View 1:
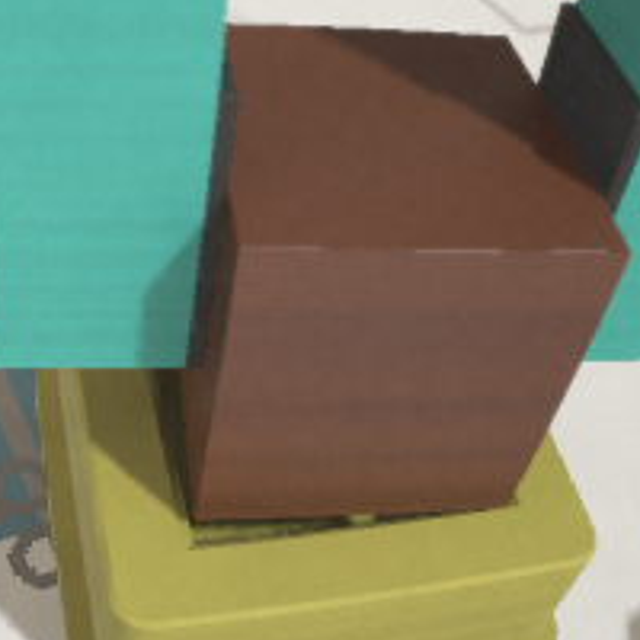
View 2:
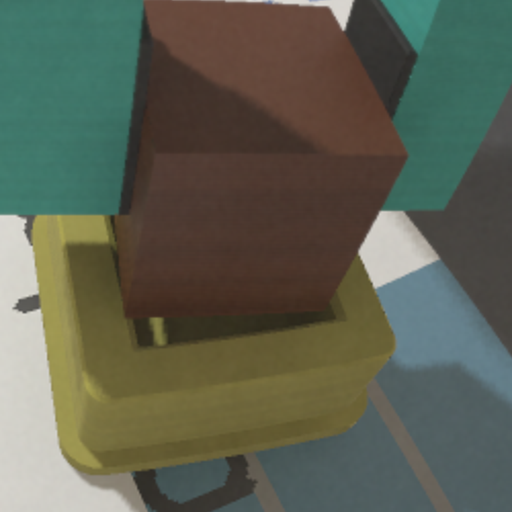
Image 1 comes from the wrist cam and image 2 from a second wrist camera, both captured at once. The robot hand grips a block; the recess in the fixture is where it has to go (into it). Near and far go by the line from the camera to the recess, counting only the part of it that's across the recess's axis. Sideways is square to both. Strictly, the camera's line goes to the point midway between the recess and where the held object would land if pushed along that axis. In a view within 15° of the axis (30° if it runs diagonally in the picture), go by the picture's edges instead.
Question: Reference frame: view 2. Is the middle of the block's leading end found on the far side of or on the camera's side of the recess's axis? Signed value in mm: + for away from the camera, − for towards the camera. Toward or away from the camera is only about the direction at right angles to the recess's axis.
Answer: 0.4

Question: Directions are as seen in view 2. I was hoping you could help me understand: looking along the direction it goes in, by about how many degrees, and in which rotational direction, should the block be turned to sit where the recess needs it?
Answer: 6° counterclockwise
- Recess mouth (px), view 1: x=316, y=391
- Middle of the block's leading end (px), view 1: x=330, y=389
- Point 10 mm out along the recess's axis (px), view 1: x=341, y=293
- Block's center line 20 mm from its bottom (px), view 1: x=388, y=167
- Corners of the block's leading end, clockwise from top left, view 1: x=169, y=285, x=434, y=284, x=506, y=507, x=194, y=519
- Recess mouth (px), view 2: x=217, y=244
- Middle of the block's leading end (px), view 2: x=211, y=232
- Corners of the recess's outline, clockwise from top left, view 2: x=102, y=179, x=275, y=165, x=339, y=315, x=139, y=343
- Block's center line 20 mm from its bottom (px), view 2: x=251, y=94
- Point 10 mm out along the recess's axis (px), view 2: x=236, y=183
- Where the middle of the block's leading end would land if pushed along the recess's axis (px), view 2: x=209, y=238
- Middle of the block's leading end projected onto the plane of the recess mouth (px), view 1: x=327, y=399

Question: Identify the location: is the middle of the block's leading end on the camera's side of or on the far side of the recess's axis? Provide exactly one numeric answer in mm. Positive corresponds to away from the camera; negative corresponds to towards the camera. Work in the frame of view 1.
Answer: -0.5
